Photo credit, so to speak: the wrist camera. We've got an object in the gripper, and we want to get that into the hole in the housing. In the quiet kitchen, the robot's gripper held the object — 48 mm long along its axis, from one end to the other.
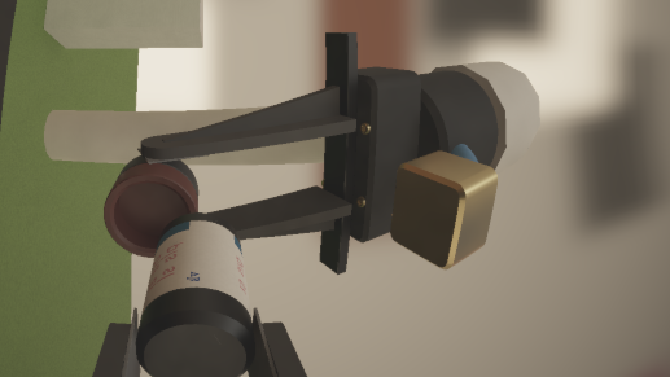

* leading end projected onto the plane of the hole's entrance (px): (199, 218)
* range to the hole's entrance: 14.6 cm
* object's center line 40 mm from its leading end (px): (195, 335)
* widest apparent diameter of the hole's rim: 75 px
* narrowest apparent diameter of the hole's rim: 65 px
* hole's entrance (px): (150, 218)
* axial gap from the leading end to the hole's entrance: 19 mm
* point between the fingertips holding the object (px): (194, 342)
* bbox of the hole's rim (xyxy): [113, 184, 187, 249]
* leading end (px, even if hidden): (199, 245)
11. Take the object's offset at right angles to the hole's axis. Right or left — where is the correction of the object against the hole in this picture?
Left
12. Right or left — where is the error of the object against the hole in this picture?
Right
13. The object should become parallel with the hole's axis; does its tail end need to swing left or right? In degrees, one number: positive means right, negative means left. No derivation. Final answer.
0.5
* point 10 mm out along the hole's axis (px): (146, 231)
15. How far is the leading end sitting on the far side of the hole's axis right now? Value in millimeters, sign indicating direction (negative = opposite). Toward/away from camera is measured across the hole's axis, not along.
-2
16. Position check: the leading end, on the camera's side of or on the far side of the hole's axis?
camera's side
